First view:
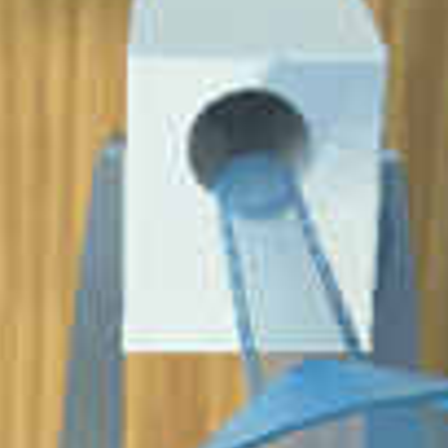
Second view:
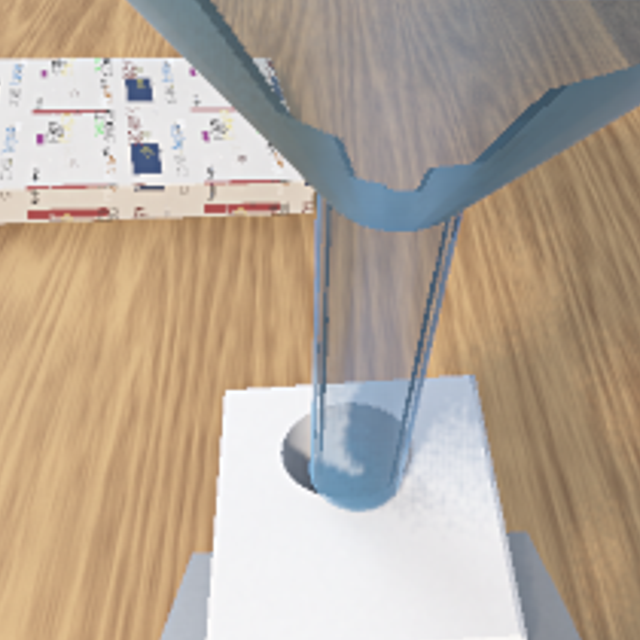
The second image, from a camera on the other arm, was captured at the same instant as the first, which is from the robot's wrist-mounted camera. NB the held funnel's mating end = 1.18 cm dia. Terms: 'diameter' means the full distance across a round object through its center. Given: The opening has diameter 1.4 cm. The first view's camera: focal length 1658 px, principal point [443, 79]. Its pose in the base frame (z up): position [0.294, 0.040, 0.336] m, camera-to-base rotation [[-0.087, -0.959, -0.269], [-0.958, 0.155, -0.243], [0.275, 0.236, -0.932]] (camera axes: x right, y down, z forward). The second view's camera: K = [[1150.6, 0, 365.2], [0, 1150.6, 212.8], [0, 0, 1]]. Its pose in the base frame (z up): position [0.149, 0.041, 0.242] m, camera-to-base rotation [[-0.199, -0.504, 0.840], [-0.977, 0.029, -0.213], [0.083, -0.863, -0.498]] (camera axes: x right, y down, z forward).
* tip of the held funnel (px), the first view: [255, 190]
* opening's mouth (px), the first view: [249, 148]
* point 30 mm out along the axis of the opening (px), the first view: [262, 251]
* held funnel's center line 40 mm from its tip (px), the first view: [318, 415]
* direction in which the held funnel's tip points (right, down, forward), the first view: [-0.24, -0.45, 0.86]
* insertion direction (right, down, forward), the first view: [-0.15, -0.28, 0.95]
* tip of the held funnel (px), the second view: [356, 471]
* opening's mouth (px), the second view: [347, 448]
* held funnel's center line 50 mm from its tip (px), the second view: [406, 72]
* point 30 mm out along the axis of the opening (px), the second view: [331, 209]
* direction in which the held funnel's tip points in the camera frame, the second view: [-0.08, 0.73, 0.68]
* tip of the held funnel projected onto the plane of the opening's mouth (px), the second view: [356, 479]
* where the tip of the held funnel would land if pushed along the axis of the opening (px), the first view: [255, 186]
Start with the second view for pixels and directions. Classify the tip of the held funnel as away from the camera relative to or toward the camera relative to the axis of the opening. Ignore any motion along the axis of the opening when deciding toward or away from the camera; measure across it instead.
toward
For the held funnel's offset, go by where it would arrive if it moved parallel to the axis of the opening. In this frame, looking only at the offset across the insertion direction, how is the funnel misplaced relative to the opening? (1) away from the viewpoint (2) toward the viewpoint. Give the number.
2
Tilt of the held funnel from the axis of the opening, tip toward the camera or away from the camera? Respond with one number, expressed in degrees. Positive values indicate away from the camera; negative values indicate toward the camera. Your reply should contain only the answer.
10.6
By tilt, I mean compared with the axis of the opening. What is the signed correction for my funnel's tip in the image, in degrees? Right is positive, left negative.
6.0°
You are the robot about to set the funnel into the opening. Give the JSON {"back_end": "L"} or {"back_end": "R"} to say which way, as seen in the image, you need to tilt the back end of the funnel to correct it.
{"back_end": "L"}
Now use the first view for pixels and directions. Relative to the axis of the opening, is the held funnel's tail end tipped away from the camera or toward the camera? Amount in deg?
away, 11.3 degrees
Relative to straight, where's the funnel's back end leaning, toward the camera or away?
It's leaning away from the camera.
